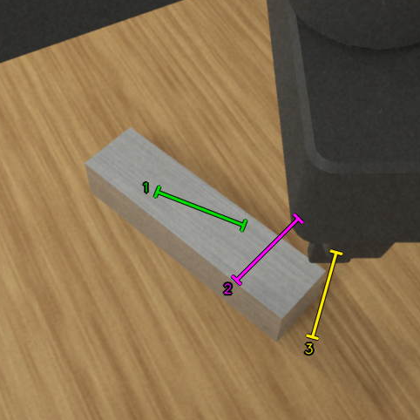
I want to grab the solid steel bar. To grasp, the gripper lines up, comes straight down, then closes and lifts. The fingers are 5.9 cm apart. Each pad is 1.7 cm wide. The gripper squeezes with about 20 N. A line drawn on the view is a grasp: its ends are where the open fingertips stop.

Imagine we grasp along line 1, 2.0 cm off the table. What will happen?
A finger hits the solid steel bar on the way in.
